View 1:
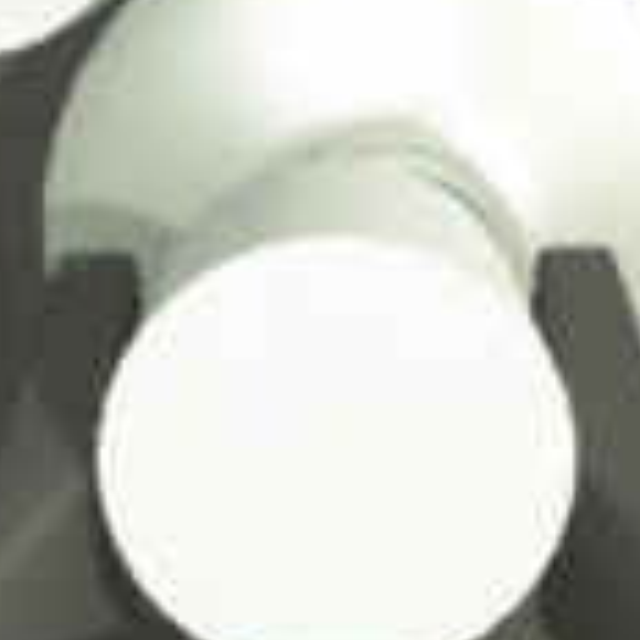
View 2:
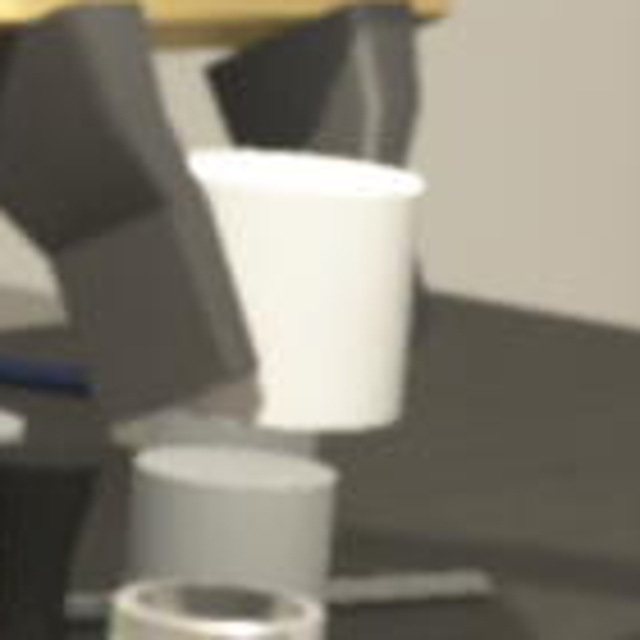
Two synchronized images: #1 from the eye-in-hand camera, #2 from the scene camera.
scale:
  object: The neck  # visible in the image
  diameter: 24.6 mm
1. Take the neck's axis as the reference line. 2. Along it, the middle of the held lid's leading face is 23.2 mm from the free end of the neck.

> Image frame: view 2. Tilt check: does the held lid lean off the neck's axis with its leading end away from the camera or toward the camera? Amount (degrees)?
Away, 0.7 deg

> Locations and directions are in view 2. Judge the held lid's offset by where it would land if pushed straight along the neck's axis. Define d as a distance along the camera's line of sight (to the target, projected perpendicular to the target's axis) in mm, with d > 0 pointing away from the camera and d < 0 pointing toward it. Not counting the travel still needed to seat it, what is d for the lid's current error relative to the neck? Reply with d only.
3.9
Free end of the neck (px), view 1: (396, 275)
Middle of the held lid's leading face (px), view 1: (335, 340)
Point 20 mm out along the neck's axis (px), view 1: (404, 338)
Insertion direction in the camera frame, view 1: [0.00, -0.31, 0.95]
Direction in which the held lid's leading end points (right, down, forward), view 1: [-0.01, -0.31, 0.95]
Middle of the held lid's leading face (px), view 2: (273, 404)
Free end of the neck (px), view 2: (220, 603)
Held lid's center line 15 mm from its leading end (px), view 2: (285, 278)
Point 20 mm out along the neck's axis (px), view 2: (236, 434)
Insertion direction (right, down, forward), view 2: [-0.10, 0.99, 0.11]
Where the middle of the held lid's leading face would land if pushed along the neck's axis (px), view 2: (255, 599)
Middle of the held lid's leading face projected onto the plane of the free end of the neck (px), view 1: (337, 266)
